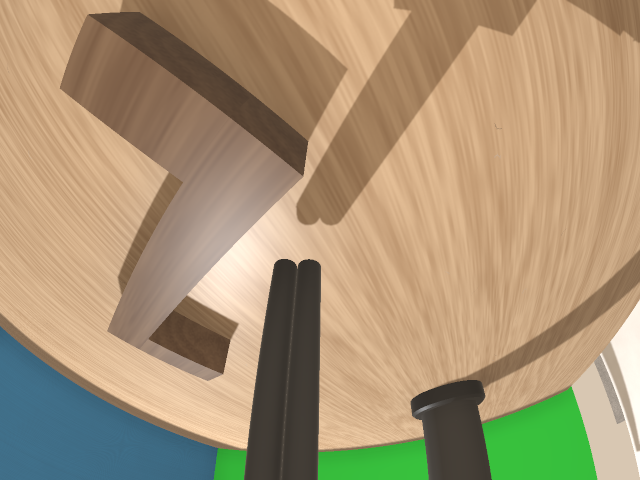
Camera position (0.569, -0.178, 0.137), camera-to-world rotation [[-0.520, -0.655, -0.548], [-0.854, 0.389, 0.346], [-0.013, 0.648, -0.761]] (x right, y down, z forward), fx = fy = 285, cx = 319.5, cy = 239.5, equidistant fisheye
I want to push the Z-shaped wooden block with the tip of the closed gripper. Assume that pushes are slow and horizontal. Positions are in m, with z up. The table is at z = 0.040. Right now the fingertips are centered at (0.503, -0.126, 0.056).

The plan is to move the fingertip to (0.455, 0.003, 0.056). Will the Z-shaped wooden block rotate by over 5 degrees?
Yes.

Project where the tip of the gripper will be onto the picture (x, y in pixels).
(194, 363)

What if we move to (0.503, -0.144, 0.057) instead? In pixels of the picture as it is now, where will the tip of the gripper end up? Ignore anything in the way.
(336, 252)

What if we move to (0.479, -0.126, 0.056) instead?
(327, 299)
